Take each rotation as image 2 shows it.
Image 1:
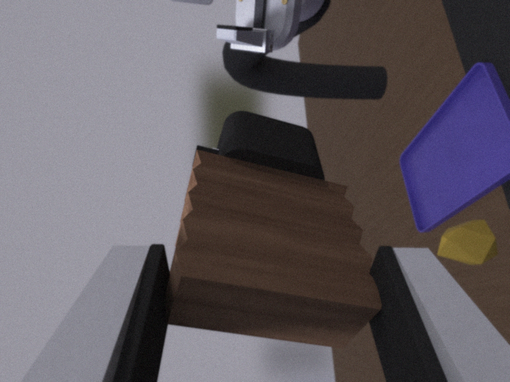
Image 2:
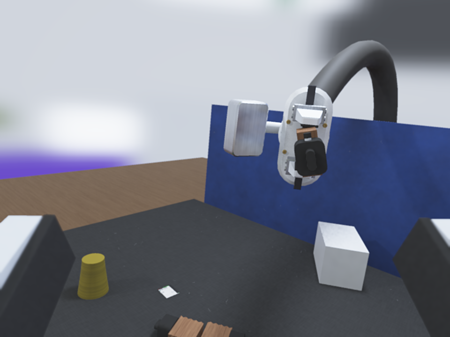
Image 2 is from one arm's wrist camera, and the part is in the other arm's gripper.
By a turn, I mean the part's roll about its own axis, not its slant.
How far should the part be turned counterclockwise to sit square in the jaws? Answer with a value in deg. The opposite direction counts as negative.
-15
